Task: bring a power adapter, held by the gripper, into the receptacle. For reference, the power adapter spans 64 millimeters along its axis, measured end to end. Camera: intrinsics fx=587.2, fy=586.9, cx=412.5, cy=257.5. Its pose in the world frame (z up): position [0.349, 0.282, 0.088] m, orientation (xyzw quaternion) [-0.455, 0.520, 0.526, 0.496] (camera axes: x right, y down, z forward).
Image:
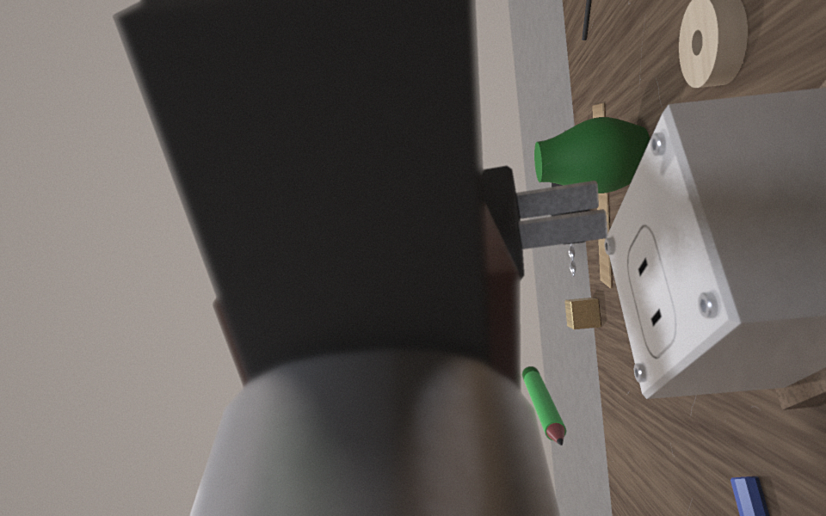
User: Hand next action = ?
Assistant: Swing the power adapter's tail end 10 deg nearer to the camera, pivoting on its tip. Twist it 30 deg clockwise, as seen from its tail end. Shift the power adapter 19.6 mm toward the bottom of the picture and 9.7 mm further from the camera. Then guide it straight in.
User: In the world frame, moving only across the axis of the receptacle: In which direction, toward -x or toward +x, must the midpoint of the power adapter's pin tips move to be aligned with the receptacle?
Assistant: -x
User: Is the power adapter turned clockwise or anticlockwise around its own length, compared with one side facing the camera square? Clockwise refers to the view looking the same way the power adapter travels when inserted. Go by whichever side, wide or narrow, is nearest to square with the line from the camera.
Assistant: clockwise
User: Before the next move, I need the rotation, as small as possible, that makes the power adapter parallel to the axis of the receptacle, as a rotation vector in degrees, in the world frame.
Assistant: [10, 2, 0]
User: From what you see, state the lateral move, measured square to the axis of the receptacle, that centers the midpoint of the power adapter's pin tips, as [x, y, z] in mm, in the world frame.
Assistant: [-19.5, 10.0, 0.0]
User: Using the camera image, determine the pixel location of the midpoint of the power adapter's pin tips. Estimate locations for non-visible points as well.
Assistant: [602, 208]
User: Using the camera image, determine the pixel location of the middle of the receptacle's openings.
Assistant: [649, 291]
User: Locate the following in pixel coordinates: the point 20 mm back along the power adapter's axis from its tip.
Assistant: [509, 221]
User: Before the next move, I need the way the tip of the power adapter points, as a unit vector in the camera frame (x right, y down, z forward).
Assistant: [0.97, -0.13, -0.23]
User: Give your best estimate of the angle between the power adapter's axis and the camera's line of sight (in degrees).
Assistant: 85 deg
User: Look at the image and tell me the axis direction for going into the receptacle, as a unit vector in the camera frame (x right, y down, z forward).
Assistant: [0.99, -0.10, -0.05]
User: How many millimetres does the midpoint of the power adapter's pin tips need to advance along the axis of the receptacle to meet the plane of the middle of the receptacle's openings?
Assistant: 11.4 mm
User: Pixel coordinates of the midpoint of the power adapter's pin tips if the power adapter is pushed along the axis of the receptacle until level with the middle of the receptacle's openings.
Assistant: [655, 202]
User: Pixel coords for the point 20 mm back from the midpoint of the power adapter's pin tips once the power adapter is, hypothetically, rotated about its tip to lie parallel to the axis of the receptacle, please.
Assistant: [509, 217]
